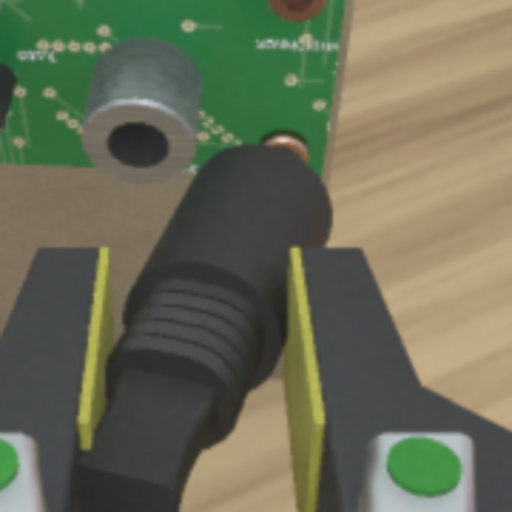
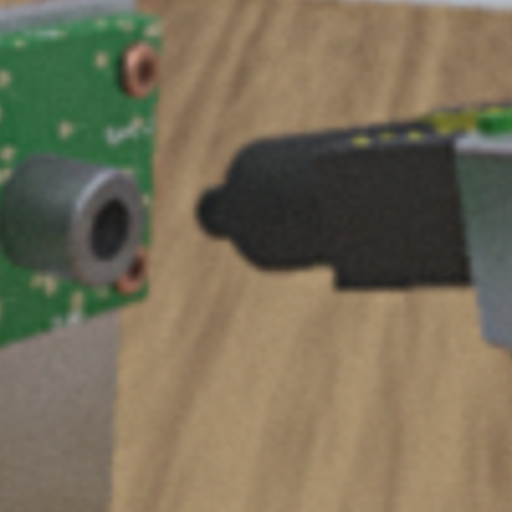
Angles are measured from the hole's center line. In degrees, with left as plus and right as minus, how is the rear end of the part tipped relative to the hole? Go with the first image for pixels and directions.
+13°

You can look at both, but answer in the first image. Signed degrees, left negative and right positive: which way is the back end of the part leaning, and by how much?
-13°

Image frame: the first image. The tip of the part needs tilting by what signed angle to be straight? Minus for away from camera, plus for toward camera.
+18°

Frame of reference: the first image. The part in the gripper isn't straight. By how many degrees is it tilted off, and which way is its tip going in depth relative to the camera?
18°, tip away from the camera

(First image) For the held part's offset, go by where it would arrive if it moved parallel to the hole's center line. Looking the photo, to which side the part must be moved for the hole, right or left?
Left
